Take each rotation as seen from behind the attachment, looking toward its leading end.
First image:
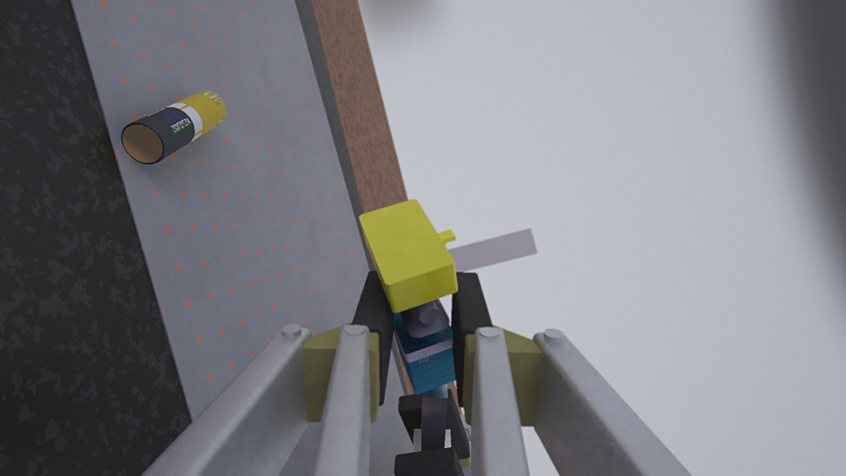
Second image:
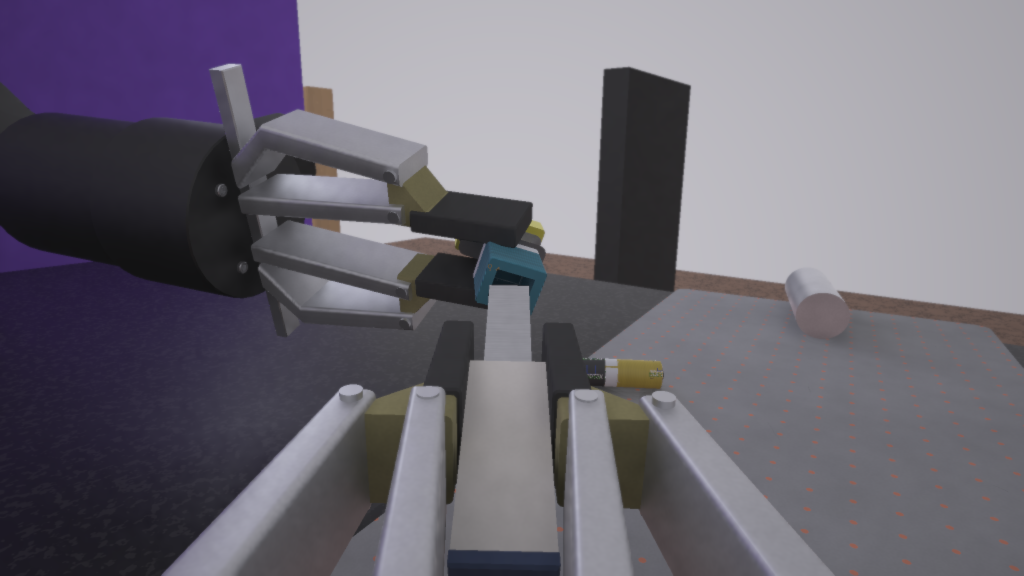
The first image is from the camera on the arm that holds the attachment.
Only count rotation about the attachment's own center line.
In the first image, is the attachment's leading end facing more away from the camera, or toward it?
away

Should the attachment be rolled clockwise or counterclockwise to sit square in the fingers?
clockwise

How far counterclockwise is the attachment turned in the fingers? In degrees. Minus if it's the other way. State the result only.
19
